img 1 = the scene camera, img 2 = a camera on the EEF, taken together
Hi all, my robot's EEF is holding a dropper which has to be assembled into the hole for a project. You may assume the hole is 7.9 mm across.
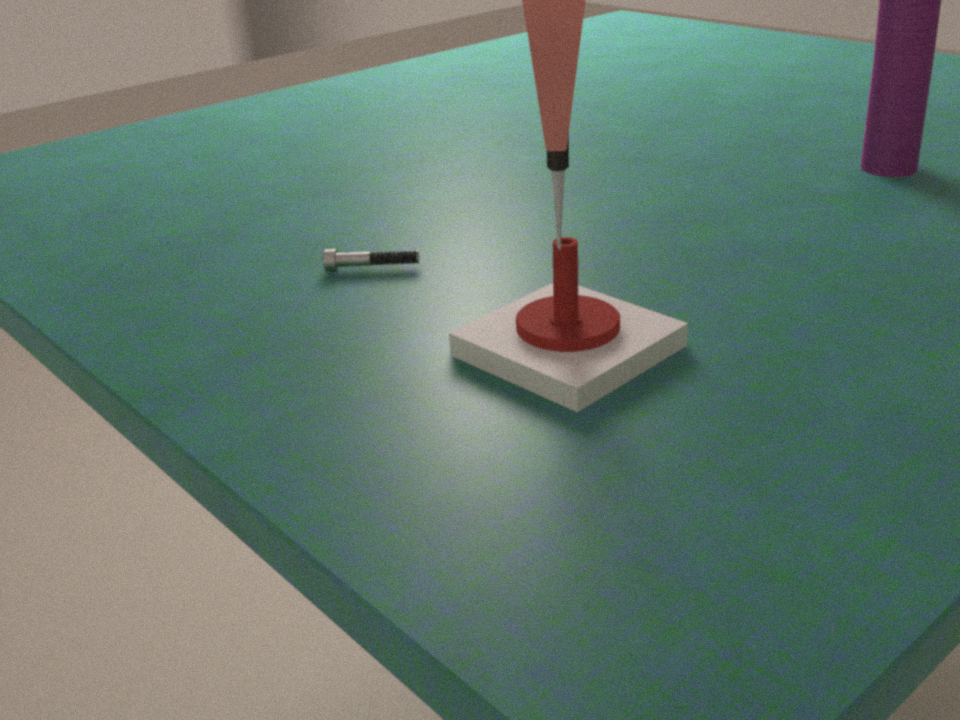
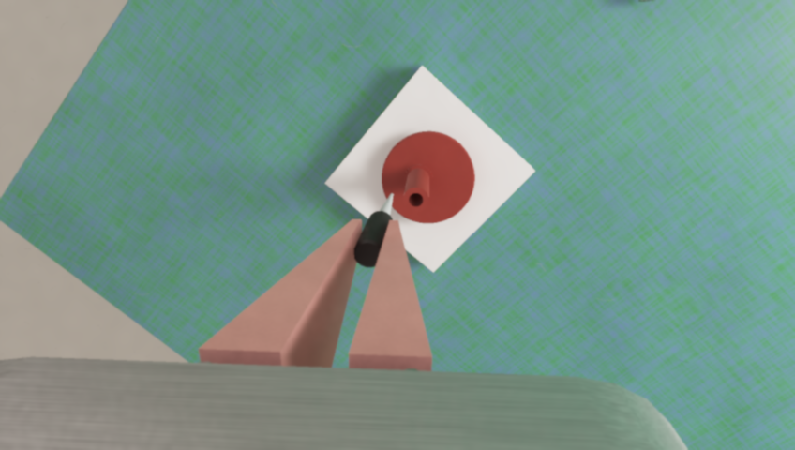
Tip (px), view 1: (559, 248)
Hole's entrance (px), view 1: (565, 241)
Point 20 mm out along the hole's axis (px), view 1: (564, 207)
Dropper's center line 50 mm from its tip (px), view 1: (557, 159)
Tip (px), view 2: (391, 194)
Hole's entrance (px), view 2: (416, 199)
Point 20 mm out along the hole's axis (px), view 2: (414, 211)
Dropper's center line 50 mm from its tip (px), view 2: (379, 225)
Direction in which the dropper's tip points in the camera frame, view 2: [0.09, -0.34, 0.94]
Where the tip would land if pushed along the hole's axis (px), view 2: (392, 194)
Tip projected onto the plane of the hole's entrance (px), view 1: (559, 251)
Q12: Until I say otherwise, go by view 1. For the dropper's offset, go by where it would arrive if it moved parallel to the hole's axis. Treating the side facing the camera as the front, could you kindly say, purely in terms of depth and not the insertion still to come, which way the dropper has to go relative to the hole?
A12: Toward the back
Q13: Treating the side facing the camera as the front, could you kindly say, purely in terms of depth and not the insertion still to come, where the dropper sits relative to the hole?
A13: In front of it
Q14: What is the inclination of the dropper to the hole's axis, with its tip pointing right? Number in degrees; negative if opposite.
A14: +0.1
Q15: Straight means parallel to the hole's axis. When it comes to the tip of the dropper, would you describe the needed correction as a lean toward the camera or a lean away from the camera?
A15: Toward
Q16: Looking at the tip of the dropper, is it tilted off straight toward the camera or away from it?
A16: Away
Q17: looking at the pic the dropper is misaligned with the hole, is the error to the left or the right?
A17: to the left
